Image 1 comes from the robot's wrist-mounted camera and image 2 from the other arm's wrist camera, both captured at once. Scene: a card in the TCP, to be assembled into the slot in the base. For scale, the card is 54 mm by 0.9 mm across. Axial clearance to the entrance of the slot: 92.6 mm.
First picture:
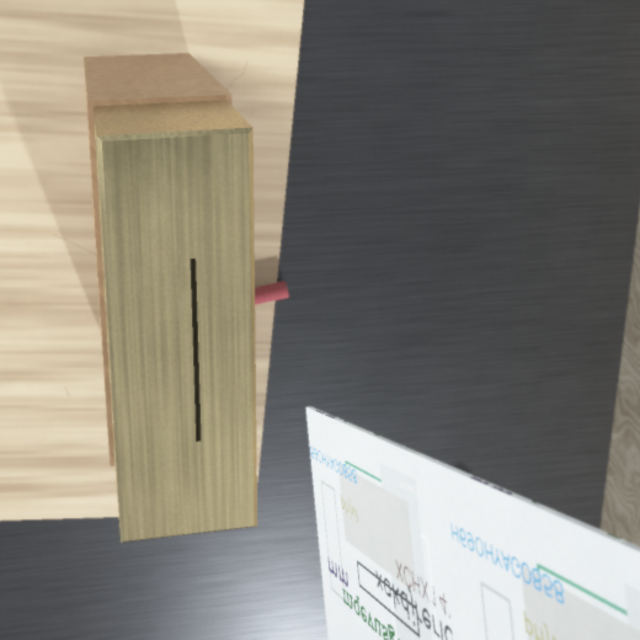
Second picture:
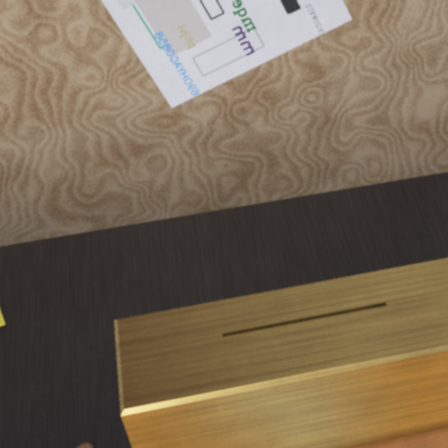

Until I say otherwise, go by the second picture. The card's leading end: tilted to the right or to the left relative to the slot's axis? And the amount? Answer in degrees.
20° right

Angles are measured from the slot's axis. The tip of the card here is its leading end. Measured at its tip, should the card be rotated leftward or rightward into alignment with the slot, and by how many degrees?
Leftward, 20°

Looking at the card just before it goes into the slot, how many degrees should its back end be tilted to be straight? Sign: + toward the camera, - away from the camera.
+5°

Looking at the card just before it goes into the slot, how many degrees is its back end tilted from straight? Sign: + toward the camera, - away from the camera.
-5°

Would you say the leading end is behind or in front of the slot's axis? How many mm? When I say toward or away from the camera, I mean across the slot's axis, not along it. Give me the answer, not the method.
10 mm behind

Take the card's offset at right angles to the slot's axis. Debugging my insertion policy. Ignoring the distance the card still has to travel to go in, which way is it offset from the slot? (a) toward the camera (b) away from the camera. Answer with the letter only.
b
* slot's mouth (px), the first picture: (195, 352)
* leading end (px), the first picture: (322, 561)
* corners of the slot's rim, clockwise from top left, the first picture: (190, 261), (196, 261), (201, 438), (195, 439)
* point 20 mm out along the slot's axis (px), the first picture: (206, 387)
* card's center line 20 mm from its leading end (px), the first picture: (369, 602)
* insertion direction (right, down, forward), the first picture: [-0.16, -0.27, 0.95]
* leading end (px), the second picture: (261, 63)
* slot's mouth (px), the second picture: (305, 319)
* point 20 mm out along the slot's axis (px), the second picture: (300, 277)
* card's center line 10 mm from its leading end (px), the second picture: (243, 33)
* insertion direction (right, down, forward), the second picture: [0.03, 0.69, 0.72]
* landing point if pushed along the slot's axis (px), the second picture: (291, 297)
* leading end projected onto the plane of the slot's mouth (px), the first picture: (234, 339)
